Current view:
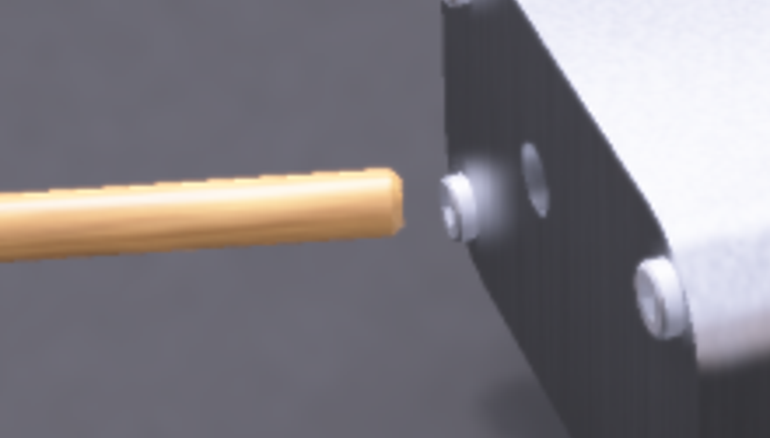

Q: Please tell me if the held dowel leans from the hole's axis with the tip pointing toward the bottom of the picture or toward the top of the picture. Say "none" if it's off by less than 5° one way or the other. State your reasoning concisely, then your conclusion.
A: Tip at (402, 202)
30 mm back along its center line: (22, 227)
If it were straight, that would be at (31, 284)
The difference has a component of 58.7 px toward the top of the picture
At about 12.99 px/mm, that's 58.7 / 12.99 = 4.5 mm
Its tail end leans asin(4.5 / 30) = 9° that way, so its tip points toward the bottom of the picture
Answer: down
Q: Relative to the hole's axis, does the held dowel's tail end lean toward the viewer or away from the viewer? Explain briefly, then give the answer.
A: If it were straight, the held dowel would be seen about 76° from end-on
It's seen about 90° from end-on
Its tail end leans 90 - 76 = 14° away from the viewer, so its tip points toward the viewer
Answer: away
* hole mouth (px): (535, 178)
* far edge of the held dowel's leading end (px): (402, 202)
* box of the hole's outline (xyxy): [522, 142, 547, 214]
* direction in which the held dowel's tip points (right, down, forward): [1.00, -0.06, 0.01]
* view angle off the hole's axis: 74°
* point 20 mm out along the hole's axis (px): (295, 232)
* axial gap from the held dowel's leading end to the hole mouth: 11.2 mm
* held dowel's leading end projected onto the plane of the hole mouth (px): (534, 172)
